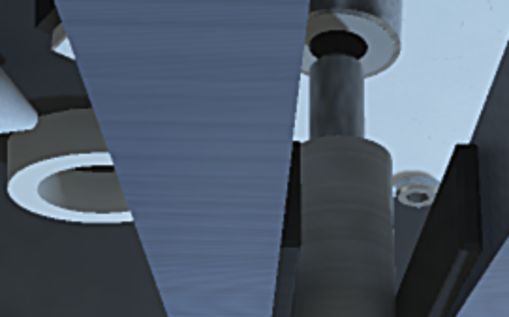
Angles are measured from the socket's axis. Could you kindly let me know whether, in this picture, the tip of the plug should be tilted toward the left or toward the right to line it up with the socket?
The tip should be tilted toward the right.
